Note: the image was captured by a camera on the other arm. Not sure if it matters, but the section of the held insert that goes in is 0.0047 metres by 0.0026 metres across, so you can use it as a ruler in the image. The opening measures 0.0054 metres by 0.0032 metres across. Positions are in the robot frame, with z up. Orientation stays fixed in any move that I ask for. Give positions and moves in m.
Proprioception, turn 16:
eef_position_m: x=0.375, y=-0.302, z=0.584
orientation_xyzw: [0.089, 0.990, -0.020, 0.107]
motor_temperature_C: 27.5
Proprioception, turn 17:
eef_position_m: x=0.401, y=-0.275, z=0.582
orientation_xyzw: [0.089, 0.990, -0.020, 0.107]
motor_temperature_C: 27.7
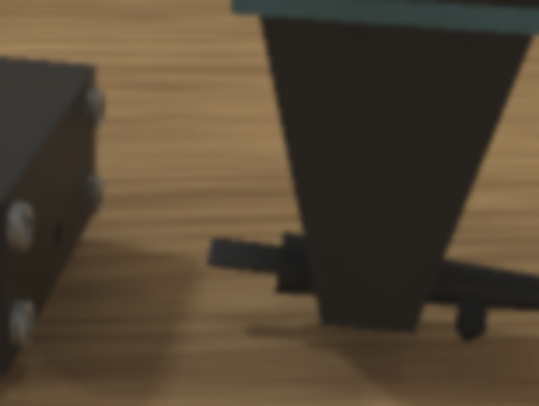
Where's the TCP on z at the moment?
0.582 m

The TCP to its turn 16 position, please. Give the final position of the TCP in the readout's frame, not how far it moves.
x=0.375, y=-0.302, z=0.584

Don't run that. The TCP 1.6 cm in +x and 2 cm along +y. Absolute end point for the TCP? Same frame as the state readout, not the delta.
x=0.417, y=-0.255, z=0.582
